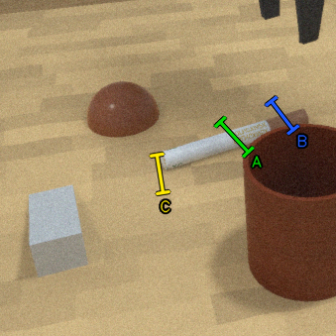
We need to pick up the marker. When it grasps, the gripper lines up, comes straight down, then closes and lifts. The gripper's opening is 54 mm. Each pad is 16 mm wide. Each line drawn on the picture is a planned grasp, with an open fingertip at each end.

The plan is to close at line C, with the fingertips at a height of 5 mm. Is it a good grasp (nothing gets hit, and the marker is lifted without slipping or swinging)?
No.
